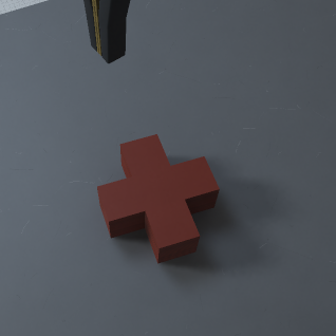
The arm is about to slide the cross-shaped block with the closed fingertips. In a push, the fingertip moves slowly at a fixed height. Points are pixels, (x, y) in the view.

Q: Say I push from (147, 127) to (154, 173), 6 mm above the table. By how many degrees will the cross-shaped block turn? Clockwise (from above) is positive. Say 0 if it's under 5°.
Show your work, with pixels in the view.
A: In the view, it goes mostly down.
The center of mass is at (157, 197). Projected to the push's height, it's at (157, 202).
The push's line passes through the center of mass.
Pushing down, through the center of mass, slides it with almost no turn.
Answer: 0
